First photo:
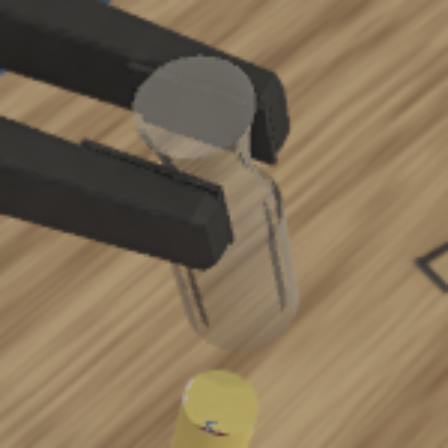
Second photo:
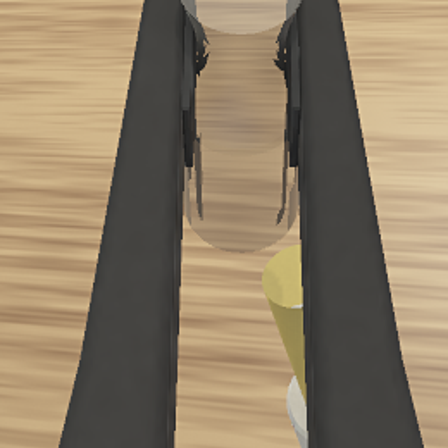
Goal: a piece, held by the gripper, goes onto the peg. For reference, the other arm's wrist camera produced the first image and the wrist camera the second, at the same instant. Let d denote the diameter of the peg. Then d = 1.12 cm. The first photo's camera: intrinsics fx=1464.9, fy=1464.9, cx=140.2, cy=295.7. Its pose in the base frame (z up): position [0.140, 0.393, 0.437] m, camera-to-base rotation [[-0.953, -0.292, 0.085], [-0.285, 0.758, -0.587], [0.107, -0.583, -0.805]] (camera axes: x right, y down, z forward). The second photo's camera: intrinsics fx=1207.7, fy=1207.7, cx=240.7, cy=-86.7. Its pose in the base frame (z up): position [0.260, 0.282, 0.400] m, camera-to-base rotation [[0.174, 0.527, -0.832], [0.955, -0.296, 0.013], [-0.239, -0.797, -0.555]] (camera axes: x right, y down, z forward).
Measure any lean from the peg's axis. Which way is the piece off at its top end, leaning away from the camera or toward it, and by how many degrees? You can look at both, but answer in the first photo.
Toward the camera, 11°
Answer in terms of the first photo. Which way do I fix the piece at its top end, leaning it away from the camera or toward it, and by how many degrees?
Away from the camera, 11°
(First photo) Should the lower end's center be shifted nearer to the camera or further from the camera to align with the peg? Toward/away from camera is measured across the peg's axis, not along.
nearer
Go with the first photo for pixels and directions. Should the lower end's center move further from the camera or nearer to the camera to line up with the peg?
nearer
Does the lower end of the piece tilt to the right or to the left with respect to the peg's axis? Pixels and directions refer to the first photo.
right
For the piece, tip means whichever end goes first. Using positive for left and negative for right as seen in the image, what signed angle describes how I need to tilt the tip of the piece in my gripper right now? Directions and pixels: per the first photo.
14°
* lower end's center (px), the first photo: (241, 300)
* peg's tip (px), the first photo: (221, 402)
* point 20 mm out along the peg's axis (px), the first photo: (243, 324)
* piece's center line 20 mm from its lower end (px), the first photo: (222, 224)
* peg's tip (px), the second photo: (299, 275)
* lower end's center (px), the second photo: (241, 201)
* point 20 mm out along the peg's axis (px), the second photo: (267, 182)
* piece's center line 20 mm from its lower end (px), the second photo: (241, 117)
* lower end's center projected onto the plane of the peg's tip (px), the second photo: (273, 290)
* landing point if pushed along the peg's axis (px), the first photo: (220, 377)
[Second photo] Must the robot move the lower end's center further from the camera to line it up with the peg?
yes
